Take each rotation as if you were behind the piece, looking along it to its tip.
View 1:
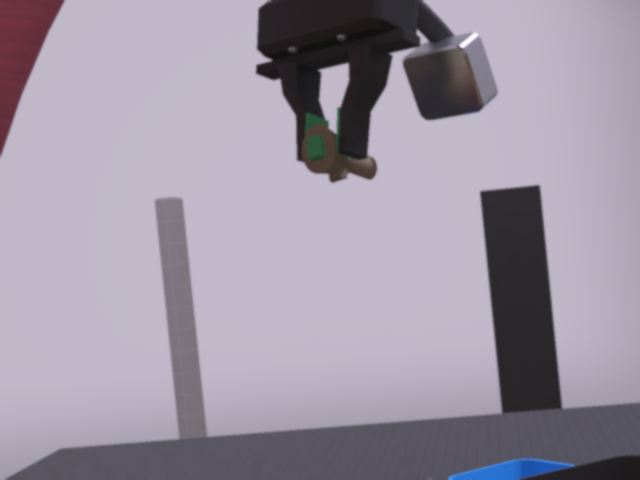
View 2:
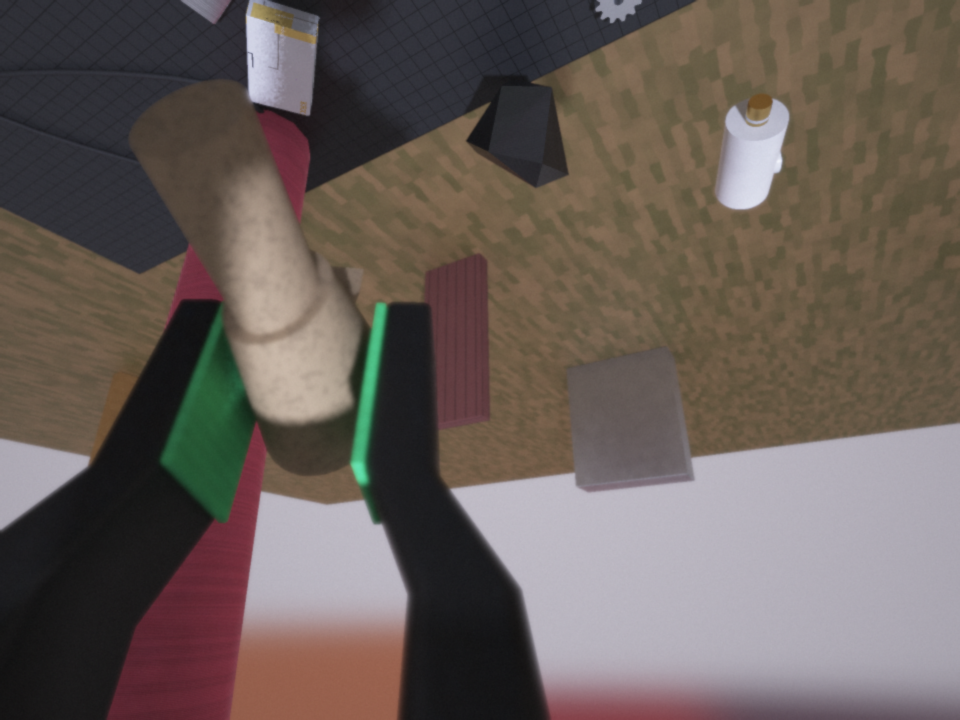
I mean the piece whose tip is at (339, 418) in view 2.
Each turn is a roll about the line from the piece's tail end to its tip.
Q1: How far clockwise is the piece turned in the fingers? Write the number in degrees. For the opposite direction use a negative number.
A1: 10
